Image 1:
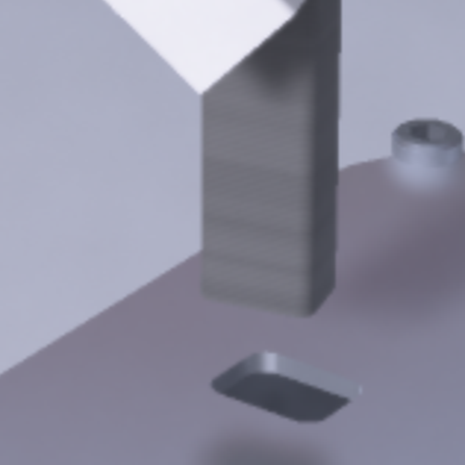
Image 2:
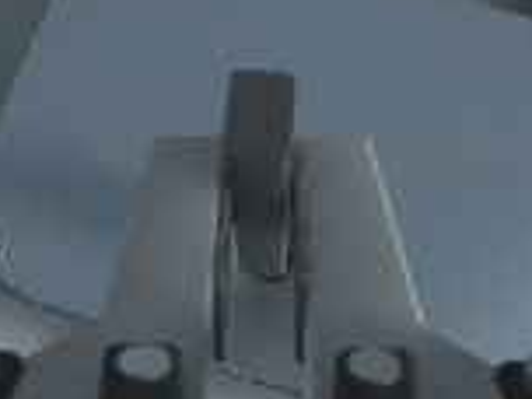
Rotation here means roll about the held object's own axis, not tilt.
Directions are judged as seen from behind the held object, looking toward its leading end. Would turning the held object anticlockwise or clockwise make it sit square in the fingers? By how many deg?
4° anticlockwise
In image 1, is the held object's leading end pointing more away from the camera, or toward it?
away
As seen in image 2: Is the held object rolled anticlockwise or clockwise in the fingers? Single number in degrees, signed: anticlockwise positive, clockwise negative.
-4
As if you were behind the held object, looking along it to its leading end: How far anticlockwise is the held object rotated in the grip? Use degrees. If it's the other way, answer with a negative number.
-4
